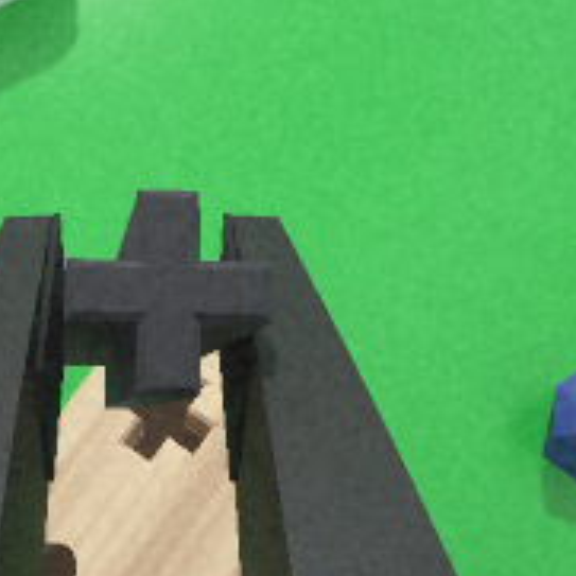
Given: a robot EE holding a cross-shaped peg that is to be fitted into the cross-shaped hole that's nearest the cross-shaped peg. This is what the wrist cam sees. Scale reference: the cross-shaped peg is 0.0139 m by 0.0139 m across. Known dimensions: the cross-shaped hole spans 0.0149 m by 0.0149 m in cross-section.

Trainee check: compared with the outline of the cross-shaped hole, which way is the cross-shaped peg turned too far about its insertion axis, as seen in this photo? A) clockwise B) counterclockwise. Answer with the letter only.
B
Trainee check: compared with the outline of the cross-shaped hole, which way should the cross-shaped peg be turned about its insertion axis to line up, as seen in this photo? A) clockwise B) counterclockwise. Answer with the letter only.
A
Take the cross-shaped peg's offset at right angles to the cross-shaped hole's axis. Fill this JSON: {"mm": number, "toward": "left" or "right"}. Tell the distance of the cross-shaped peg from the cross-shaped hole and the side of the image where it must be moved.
{"mm": 4.9, "toward": "right"}
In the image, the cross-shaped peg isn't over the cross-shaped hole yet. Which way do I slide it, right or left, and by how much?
Right, 4.9 mm
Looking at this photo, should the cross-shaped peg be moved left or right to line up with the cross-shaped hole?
It should be moved right.
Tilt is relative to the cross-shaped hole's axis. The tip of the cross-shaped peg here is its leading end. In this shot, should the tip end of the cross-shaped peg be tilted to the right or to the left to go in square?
It should be tilted to the right.
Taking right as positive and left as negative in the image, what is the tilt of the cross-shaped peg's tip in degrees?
-6°
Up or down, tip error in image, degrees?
Up 10°
